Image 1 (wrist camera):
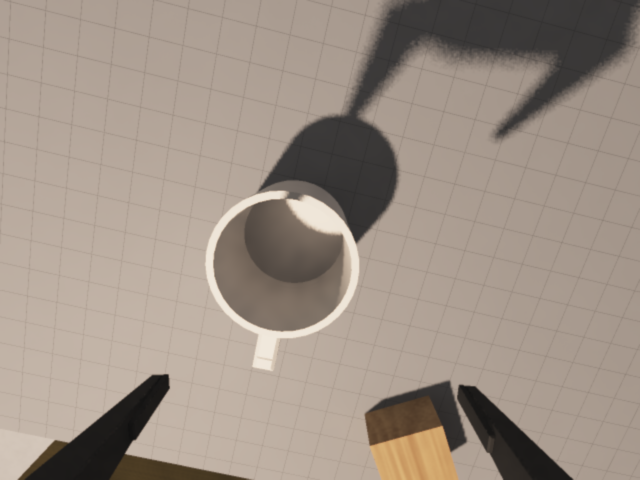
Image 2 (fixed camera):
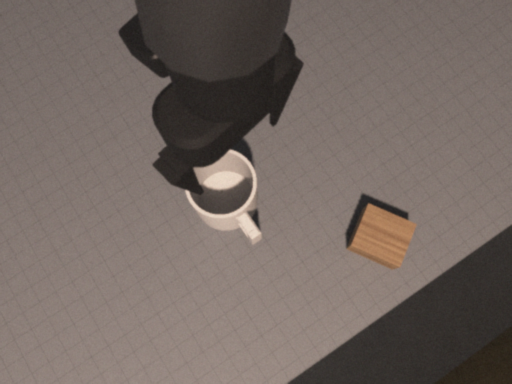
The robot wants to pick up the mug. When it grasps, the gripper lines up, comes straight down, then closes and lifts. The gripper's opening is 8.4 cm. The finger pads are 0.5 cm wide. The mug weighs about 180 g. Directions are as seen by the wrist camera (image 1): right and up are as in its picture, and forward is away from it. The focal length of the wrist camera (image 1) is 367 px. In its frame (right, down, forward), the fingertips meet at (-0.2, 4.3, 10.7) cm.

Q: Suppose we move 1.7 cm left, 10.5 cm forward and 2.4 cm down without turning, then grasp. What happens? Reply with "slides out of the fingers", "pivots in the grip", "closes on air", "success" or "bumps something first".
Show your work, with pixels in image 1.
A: Open fingertips: (214, 353) and (359, 358)
Their height above the table: 5.4 cm
Way in: clear.
The fingers overlap it by 1.1 cm from their tips.
Width at the pads: 1.2 cm
Once gripped, the pads press on it head-on.
Weight: about 180 g
Center of mass: (288, 255), 5.4 cm horizontally from the middle of where it's gripped
The pads can hold that.
Answer: success

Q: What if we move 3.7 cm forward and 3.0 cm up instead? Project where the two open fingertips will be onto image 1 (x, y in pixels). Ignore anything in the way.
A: (208, 268) and (421, 276)

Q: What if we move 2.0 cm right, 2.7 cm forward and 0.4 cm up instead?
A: (253, 340) and (483, 349)

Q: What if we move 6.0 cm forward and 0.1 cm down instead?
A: (223, 332) and (407, 339)

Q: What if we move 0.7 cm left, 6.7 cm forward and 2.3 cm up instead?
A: (212, 278) and (389, 285)

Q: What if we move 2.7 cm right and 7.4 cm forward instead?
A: (286, 323) and (456, 329)

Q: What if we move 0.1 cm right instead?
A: (173, 380) and (460, 391)

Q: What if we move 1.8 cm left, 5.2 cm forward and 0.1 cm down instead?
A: (176, 337) and (370, 344)
